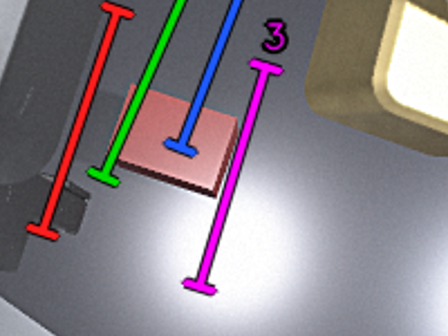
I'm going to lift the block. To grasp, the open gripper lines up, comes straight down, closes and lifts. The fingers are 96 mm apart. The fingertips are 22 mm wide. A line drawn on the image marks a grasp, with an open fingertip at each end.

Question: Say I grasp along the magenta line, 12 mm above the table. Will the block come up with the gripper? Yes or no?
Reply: Yes
